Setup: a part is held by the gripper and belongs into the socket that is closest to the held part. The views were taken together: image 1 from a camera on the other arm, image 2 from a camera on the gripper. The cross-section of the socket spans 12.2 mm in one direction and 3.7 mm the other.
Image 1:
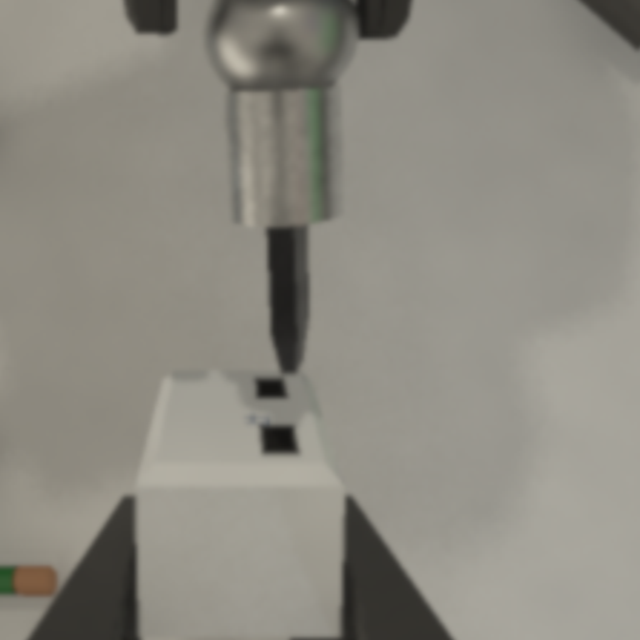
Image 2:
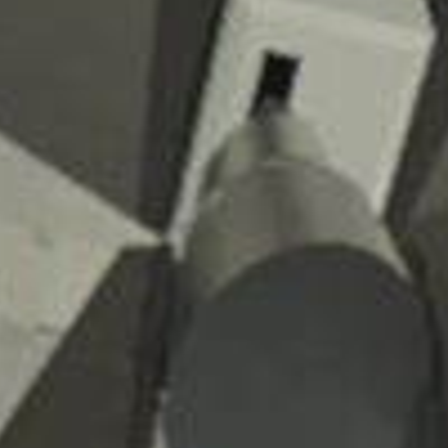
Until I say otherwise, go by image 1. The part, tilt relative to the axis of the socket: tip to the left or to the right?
Right
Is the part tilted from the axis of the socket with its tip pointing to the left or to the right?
Right
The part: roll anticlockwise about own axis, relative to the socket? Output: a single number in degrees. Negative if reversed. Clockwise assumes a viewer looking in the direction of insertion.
-10
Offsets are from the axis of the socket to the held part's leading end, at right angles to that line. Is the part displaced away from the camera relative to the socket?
Yes
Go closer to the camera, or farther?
Closer.
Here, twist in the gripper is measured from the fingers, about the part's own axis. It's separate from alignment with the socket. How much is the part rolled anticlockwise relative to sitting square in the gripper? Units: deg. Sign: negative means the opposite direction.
-24
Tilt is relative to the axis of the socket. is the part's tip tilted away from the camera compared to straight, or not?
yes
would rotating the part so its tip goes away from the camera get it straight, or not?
no
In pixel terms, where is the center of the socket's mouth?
[278, 439]
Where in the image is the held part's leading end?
[292, 367]
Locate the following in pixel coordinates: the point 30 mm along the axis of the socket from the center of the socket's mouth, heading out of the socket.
[282, 155]
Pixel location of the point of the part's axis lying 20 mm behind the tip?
[286, 177]
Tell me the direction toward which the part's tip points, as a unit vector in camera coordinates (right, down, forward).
[0.05, 0.94, 0.35]
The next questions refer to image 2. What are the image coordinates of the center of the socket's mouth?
[268, 108]
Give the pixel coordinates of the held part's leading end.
[252, 138]
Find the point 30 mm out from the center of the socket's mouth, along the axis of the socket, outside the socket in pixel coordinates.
[267, 214]
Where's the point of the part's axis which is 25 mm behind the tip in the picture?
[267, 224]
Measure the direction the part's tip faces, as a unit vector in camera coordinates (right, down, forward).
[-0.05, -0.38, 0.93]
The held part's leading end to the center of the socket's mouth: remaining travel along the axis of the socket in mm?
7.9 mm
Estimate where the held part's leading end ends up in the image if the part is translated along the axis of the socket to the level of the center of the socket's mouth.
[253, 113]
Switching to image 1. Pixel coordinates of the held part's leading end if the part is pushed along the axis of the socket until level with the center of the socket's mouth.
[291, 437]
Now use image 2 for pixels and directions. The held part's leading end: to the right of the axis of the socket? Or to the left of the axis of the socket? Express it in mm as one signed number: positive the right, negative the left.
-1.6
